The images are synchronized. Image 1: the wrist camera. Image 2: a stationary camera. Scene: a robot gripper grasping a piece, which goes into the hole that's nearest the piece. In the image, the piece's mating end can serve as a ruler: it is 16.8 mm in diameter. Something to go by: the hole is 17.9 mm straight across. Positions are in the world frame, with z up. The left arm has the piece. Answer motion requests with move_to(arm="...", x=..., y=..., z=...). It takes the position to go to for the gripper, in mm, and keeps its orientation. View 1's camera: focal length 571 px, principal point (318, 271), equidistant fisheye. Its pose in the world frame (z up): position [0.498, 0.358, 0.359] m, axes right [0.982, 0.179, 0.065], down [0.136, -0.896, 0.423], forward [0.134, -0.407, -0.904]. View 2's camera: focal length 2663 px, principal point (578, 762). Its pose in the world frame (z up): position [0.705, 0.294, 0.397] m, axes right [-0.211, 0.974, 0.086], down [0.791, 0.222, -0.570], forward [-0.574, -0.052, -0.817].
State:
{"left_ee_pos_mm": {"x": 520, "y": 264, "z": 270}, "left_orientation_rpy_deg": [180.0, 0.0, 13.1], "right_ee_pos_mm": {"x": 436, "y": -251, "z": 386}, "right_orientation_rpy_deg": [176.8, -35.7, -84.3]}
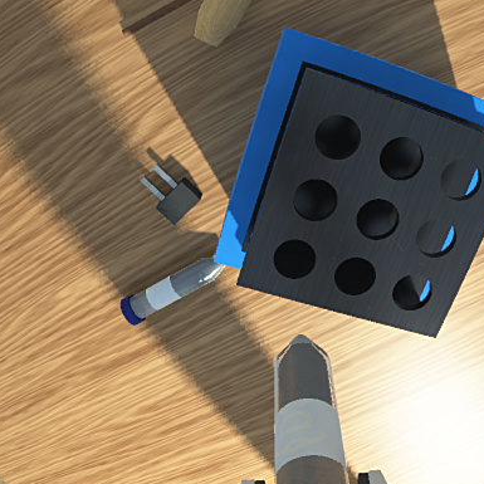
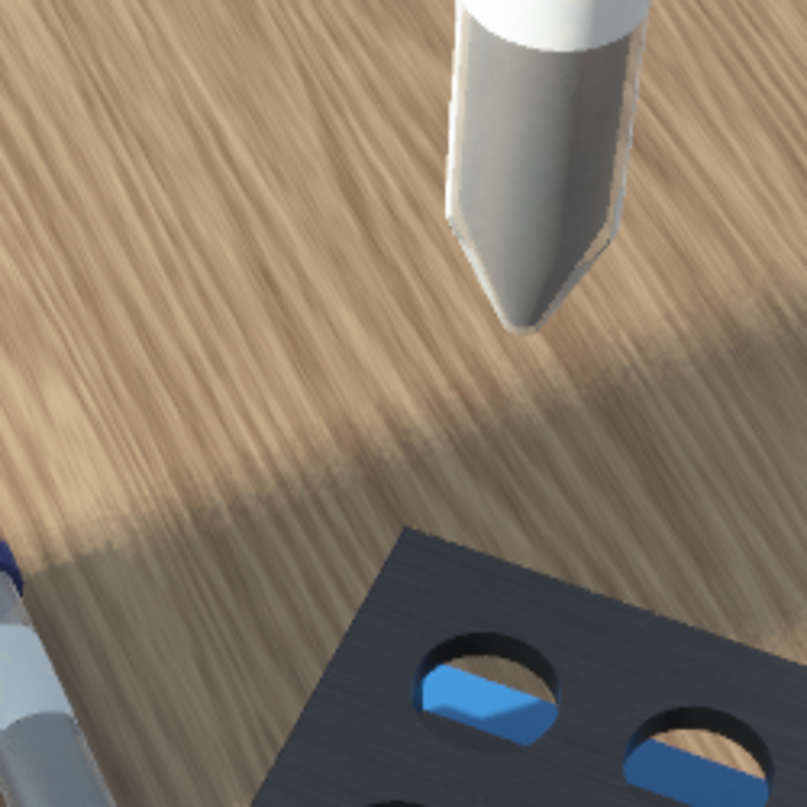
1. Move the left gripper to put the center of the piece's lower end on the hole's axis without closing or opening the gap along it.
move_to(arm="left", x=520, y=264, z=270)

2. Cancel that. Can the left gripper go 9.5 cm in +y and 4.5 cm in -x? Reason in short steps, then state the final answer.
Now at {"x": 520, "y": 264, "z": 270}
Move by {"x": -45, "y": 95, "z": 0}
x: 520 - 45 = 475
y: 264 + 95 = 359
z: 270 + 0 = 270
So: move_to(arm="left", x=475, y=359, z=270)
